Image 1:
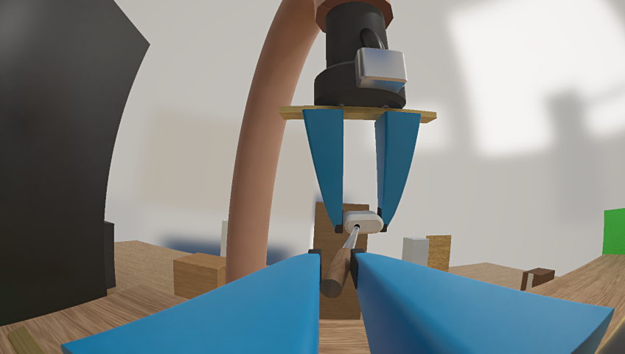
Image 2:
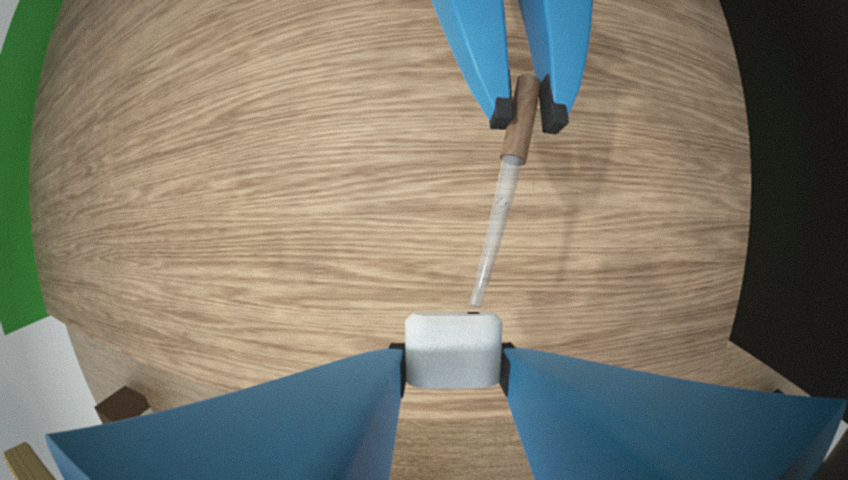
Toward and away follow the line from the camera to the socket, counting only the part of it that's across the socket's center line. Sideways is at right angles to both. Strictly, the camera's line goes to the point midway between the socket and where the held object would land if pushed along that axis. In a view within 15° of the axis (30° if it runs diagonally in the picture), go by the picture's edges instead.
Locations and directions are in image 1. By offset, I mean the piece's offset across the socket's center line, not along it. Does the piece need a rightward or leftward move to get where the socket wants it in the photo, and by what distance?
Rightward, 1 mm
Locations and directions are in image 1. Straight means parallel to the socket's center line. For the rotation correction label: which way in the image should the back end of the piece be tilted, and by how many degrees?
Right, 14°
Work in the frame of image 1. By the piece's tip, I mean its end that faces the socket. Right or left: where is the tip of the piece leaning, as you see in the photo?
right
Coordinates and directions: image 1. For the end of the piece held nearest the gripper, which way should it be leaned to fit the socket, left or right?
right
